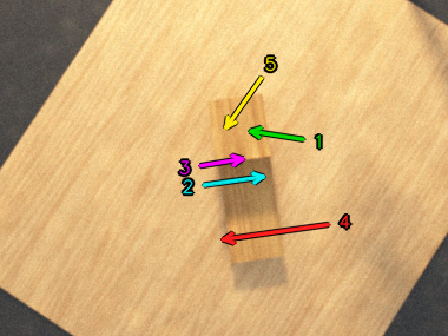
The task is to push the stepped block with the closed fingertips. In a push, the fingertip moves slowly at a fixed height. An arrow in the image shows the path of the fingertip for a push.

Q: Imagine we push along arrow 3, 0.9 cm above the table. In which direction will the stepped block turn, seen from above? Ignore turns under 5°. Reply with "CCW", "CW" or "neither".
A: neither

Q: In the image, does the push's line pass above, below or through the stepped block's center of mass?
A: Through it

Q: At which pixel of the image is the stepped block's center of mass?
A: (243, 158)

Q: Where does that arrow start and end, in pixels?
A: From (200, 165) to (242, 158)
